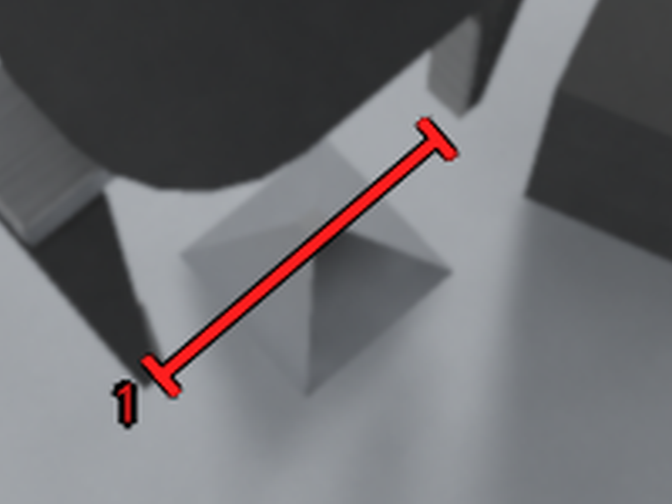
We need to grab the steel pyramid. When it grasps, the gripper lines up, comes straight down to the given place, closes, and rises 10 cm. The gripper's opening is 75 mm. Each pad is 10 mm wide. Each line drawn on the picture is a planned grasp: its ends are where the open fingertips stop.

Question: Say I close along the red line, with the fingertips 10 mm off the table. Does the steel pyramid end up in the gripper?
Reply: No.
